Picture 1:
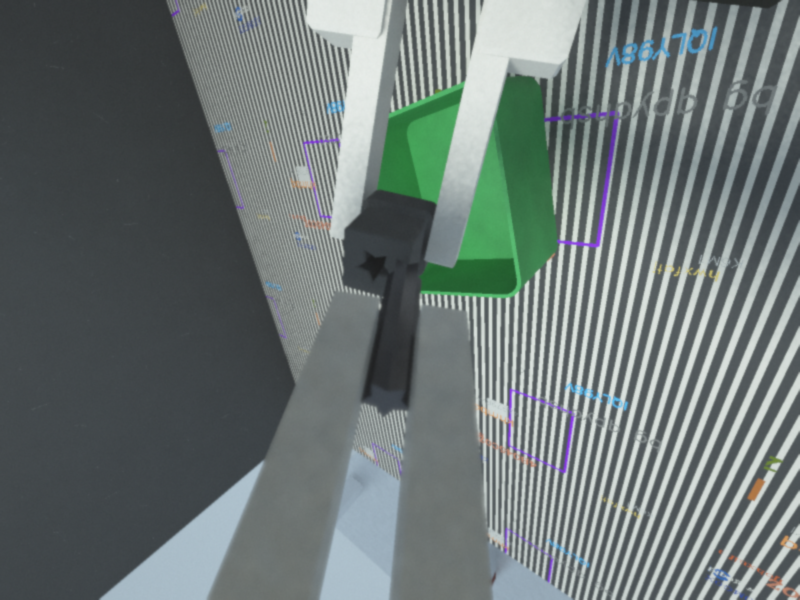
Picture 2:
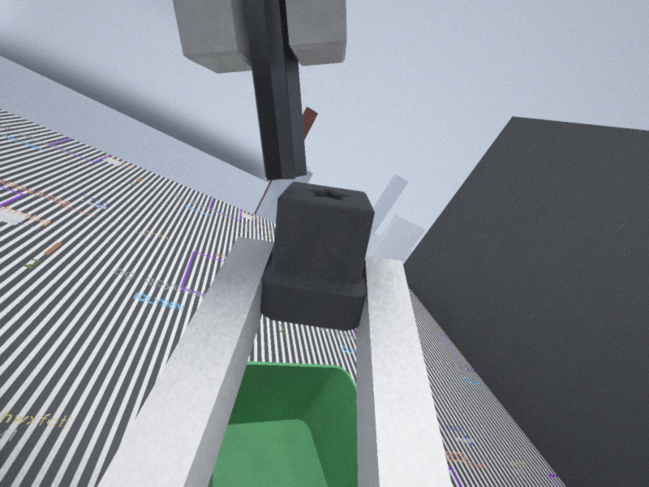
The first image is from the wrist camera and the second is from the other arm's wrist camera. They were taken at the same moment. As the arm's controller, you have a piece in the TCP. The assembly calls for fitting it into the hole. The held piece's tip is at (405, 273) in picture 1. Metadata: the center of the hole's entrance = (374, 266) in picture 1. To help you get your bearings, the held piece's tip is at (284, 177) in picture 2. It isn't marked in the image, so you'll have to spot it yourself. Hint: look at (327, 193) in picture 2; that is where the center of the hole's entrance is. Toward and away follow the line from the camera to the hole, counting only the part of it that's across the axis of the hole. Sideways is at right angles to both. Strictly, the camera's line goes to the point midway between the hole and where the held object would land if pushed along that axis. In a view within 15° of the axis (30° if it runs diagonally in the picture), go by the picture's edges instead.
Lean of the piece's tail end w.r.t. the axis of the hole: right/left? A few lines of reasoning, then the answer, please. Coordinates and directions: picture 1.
Leading end at (405, 273)
30 mm back along its center line: (389, 378)
If it were straight, that would be at (352, 369)
The difference has a component of 35.7 px right
At about 6.43 px/mm, that's 35.7 / 6.43 = 5.6 mm
Its tail end leans asin(5.6 / 30) = 11° that way, so its leading end points left
=> Right

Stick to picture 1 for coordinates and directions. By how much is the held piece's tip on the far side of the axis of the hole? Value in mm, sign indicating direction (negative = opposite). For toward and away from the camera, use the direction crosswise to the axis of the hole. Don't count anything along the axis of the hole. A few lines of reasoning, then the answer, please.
Picture 1: leading end at (405, 273), hole at (374, 266)
Picture 2: leading end at (284, 177), hole at (327, 193)
Let g be the gap along the axis, d the offset away from picture 1's camera, and s the offset to the right in picture 1
s ≈ 6.8 mm
In picture 1 it looks -2.9 mm out along the axis: 0.6 g + 0.8 d - 0.05 s = -2.9
In picture 2 it looks 1.8 mm out along the axis: 0.98 g + 0.19 d + 0.07 s = 1.8
Solving: g = 2.3 mm, d = -4.9 mm
=> -4.9

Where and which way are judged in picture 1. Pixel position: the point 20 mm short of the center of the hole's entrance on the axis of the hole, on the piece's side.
(338, 317)

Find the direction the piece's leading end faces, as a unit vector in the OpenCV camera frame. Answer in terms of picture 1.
[0.11, -0.59, 0.80]

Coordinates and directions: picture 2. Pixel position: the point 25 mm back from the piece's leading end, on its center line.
(267, 6)

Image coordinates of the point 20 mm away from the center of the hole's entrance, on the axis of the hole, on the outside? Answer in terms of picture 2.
(345, 73)

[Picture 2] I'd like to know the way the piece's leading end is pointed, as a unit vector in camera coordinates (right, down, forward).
[0.06, 0.94, 0.35]

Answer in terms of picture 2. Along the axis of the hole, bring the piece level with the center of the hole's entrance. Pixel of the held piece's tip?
(283, 189)

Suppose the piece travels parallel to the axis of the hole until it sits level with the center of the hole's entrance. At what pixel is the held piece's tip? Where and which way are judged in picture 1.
(408, 268)
